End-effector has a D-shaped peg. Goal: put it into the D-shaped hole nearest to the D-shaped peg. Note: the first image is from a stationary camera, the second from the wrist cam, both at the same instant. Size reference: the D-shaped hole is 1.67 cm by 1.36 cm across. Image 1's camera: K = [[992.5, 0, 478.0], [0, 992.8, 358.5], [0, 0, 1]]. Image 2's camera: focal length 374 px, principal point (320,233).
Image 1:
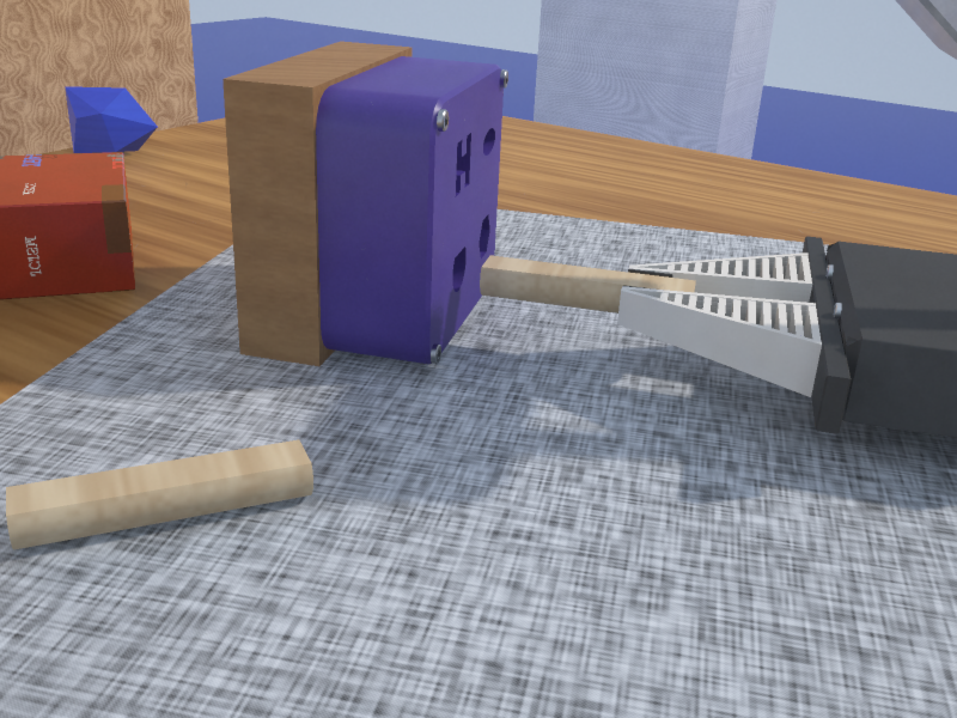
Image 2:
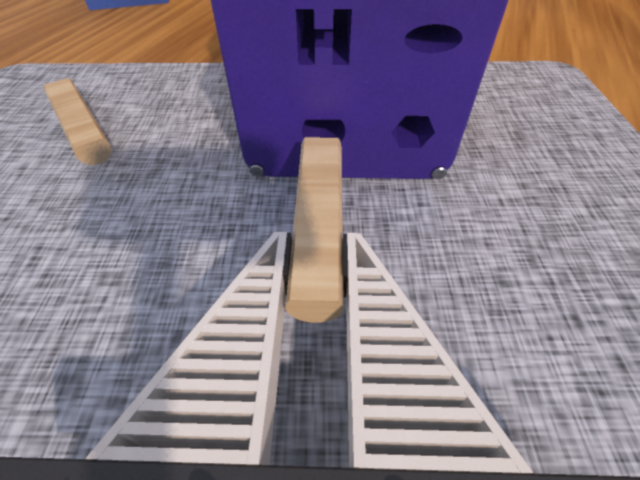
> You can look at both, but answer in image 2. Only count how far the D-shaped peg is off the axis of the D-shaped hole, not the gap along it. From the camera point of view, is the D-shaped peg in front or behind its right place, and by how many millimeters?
Behind, 0.7 mm
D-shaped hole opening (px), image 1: (459,267)
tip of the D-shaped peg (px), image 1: (485,273)
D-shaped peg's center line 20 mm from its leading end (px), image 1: (545,280)
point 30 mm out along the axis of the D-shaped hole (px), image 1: (549,278)
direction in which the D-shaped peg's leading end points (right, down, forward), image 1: [-0.97, -0.14, 0.21]
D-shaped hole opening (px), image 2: (323,131)
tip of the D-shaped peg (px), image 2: (321,147)
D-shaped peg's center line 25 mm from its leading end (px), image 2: (319,194)
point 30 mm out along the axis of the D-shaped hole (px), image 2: (321,184)
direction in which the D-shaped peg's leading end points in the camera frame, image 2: [0.03, -0.76, 0.65]
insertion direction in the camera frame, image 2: [0.03, -0.76, 0.65]
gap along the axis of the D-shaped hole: 9.0 mm
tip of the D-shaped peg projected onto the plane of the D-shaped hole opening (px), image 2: (322,133)
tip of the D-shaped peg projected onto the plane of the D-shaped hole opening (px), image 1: (458,269)
